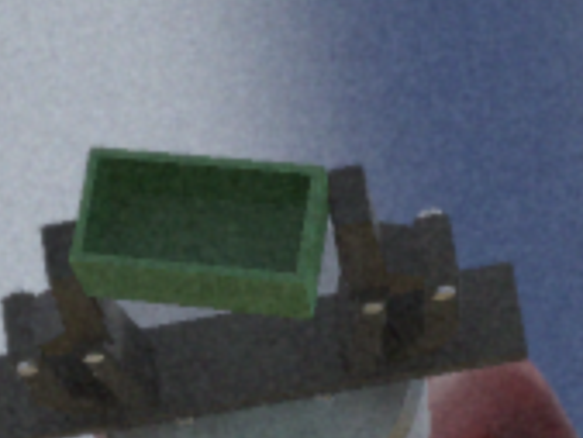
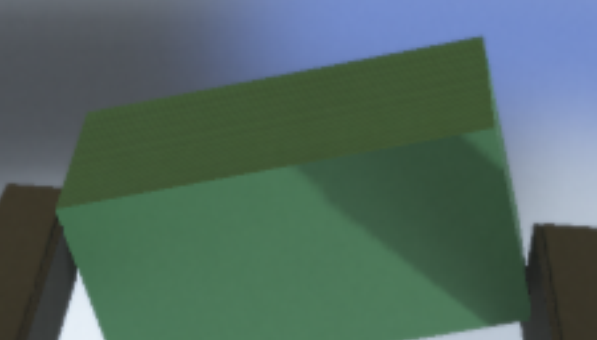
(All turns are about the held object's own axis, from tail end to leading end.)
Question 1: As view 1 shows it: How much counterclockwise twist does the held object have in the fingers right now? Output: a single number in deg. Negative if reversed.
-17

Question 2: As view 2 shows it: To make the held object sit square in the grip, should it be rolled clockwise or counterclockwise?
clockwise

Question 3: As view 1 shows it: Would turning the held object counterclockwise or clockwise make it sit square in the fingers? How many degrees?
17° counterclockwise
